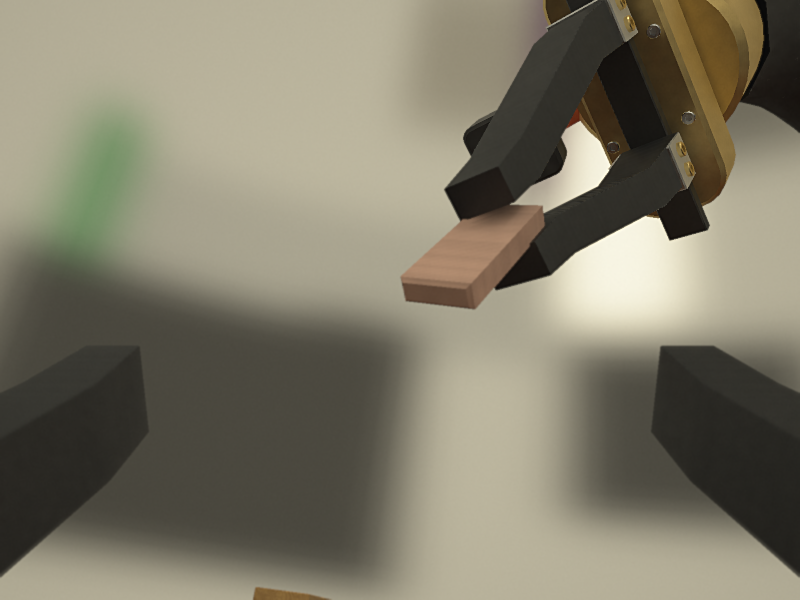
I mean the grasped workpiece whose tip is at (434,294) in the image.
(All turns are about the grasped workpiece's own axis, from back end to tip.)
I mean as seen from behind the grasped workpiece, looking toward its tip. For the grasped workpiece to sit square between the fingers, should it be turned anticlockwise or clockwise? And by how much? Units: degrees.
21 degrees clockwise
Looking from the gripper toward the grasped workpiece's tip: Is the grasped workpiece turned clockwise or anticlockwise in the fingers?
anticlockwise
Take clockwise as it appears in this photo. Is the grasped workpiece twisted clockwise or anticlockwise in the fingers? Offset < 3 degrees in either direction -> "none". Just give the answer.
clockwise
